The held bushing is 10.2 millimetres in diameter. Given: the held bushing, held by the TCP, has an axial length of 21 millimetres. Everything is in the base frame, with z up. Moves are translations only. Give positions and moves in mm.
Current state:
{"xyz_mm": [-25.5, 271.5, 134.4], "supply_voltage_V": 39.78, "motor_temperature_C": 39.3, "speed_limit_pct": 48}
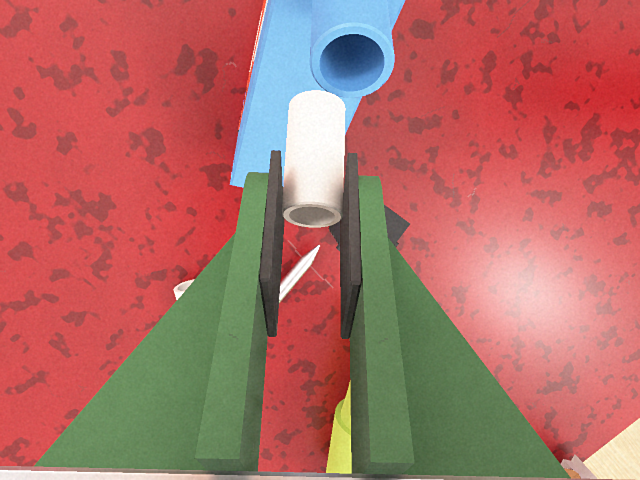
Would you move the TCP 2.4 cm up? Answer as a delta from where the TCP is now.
[0.0, 0.0, 24.0]
